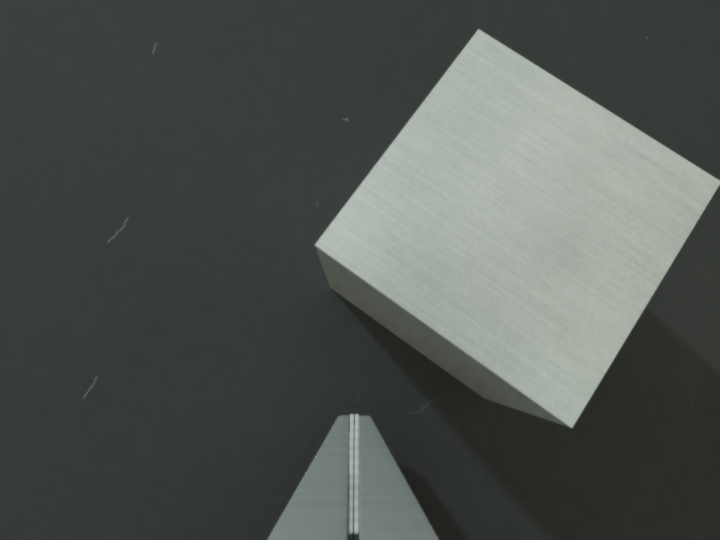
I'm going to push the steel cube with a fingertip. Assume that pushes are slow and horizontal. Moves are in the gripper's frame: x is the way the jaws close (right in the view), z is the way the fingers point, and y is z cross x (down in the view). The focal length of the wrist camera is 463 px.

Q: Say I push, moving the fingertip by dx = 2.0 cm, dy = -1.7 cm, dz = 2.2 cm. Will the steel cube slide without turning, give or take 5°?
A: Yes.

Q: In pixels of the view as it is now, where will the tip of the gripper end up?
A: (429, 312)

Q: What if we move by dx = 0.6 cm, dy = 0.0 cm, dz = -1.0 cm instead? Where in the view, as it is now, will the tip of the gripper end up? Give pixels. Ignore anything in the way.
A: (380, 458)
